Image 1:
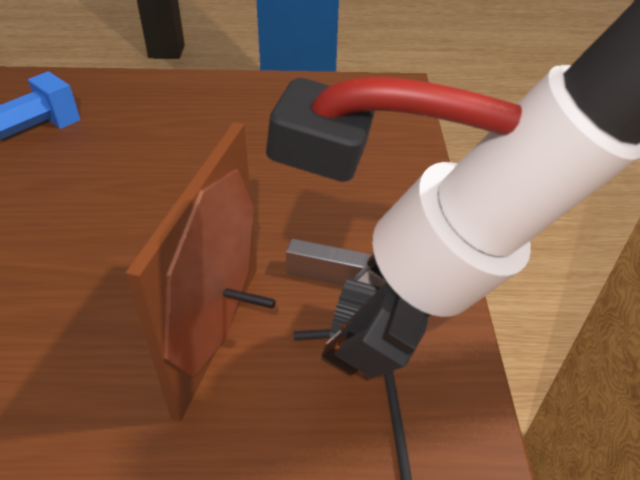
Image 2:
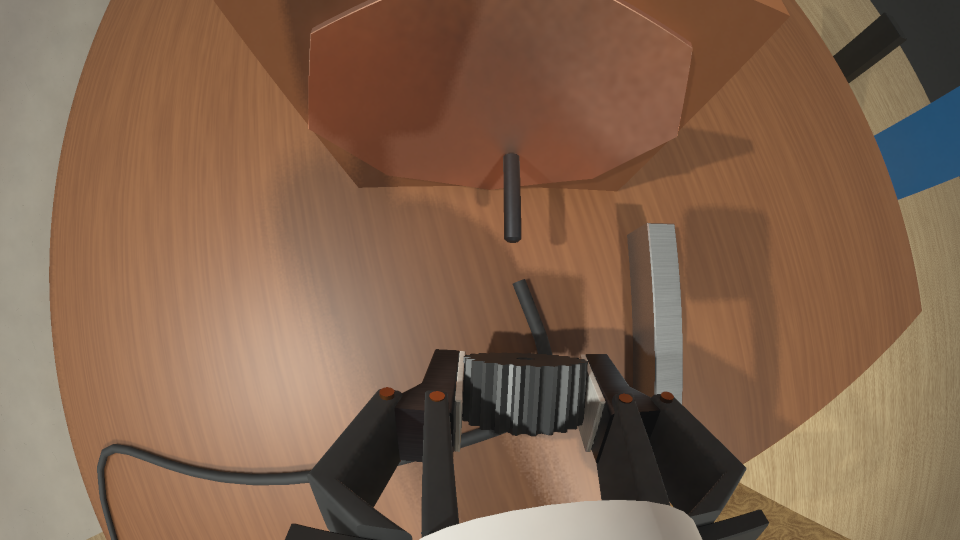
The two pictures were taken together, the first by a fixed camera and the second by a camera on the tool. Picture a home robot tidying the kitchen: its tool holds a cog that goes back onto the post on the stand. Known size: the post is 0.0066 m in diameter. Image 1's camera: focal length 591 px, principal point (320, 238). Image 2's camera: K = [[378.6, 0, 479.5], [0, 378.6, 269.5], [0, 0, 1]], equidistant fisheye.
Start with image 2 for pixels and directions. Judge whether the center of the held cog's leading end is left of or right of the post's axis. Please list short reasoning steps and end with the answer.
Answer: Leading end at (525, 358), post at (512, 241)
Gap along the axis ≈ 42.9 mm
Pushed straight on, it lands at (525, 240)
Its miss has a component of 12.3 px right
Scale that way ≈ 2.7 px/mm
Offset = 12.3 / 2.7 = 4.6 mm
Final answer: Right

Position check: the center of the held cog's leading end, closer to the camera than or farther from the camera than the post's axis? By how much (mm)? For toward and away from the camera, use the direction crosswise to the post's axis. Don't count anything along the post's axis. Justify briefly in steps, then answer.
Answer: Image 2: leading end at (525, 358), post at (512, 241)
Image 1: leading end at (339, 311), post at (274, 304)
Let g be the gap along the axis, d the offset away from image 2's camera, and s the offset to the right in image 2
s ≈ 4.5 mm
In image 2 it looks 41.3 mm out along the axis: 0.98 g + 0.22 d = 41.3
In image 1 it looks -5.1 mm across the axis (down is positive): 0.51 d - 0.86 s = -5.1
Solving: g = 42.7 mm, d = -2.4 mm
Final answer: Closer, 2.4 mm

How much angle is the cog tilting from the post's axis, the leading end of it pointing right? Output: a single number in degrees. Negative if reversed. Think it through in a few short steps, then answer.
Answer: Leading end at (525, 358)
20 mm back along its center line: (522, 412)
If it were straight, that would be at (525, 413)
The difference has a component of 2.4 px left
At about 2.78 px/mm, that's 2.4 / 2.78 = 0.9 mm
Its tail end leans asin(0.9 / 20) = 3° that way, so its leading end points right
Final answer: +3
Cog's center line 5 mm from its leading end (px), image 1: (347, 313)
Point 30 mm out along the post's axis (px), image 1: (318, 314)
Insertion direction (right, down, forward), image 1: [-0.96, -0.20, 0.19]
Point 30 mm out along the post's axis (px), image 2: (513, 322)
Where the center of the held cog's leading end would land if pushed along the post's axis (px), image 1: (276, 296)

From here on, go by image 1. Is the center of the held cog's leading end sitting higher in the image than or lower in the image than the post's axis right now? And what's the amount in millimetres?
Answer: Higher, 5.1 mm

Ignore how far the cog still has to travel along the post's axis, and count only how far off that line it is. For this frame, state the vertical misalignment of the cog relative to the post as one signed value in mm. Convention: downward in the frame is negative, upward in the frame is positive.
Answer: +5.1 mm
